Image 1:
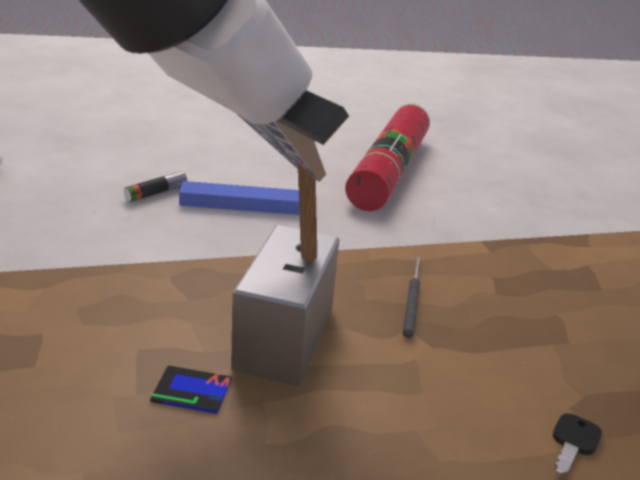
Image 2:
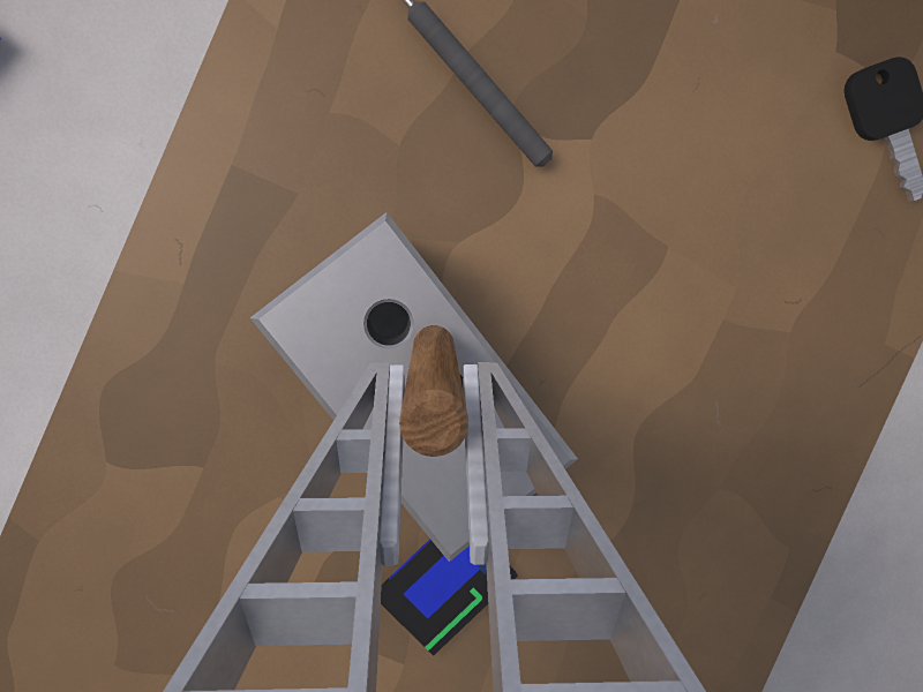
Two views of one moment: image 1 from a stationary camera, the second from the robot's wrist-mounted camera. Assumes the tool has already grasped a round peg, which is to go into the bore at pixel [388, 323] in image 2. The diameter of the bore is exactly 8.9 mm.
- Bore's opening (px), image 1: [305, 248]
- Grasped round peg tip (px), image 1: [309, 258]
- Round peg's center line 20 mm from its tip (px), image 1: [308, 223]
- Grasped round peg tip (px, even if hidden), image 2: [433, 344]
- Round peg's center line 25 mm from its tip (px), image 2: [433, 366]
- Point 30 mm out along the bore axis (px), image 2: [387, 332]
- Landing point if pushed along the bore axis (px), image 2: [433, 344]
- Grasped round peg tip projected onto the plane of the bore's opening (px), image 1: [309, 258]

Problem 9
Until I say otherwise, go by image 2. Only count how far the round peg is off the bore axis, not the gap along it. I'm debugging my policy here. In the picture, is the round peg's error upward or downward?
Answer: Downward

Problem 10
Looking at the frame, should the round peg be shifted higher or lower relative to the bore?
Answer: Higher

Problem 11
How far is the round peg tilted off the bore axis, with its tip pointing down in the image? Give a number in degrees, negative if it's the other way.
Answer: -4

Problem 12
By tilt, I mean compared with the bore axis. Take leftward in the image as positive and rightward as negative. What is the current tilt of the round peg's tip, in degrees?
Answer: -3°

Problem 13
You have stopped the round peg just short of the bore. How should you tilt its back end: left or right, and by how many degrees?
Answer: Right, 3°

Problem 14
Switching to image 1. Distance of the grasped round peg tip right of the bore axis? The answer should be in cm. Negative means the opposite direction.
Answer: +0.24

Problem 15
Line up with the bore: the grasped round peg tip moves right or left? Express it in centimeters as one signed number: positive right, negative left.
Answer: -0.24

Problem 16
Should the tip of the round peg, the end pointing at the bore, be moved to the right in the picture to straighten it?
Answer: No

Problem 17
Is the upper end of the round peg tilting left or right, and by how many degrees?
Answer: Left, 5 degrees
